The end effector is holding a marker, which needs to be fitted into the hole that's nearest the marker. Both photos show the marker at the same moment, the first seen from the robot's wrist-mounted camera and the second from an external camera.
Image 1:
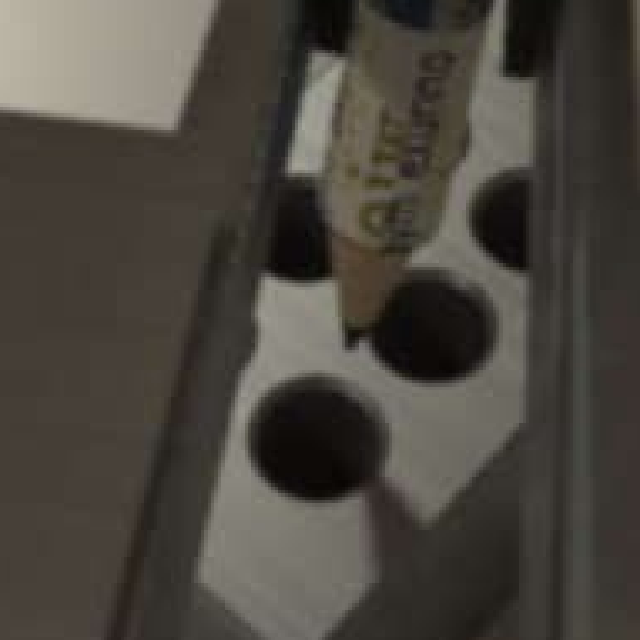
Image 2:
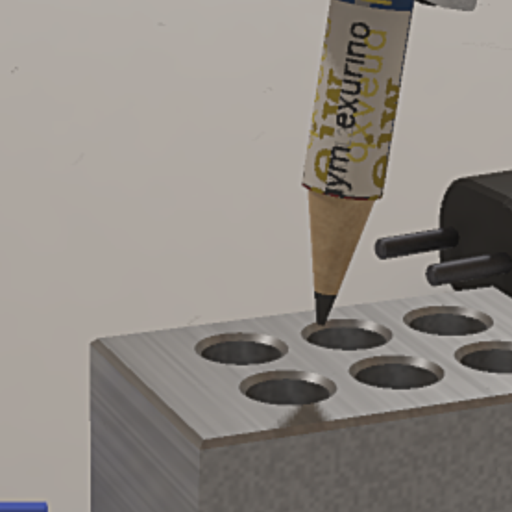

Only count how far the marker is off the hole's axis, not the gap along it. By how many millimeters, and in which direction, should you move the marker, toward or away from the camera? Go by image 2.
3.3 mm toward the camera

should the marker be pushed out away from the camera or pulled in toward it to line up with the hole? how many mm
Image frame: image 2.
pulled in toward the camera, 3.3 mm

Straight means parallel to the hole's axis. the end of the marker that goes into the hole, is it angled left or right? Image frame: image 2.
left

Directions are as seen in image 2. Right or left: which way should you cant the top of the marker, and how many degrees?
Left, 8 degrees

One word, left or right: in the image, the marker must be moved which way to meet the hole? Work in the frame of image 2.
left

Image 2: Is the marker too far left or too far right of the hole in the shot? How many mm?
Right, 4.4 mm

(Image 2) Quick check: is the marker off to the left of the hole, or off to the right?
It's off to the right.

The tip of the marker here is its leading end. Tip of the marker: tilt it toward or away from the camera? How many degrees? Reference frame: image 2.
Away, 5°

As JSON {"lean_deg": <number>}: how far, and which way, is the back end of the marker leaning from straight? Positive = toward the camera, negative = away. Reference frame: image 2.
{"lean_deg": -5}

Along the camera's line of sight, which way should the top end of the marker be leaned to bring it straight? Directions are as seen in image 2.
Toward the camera
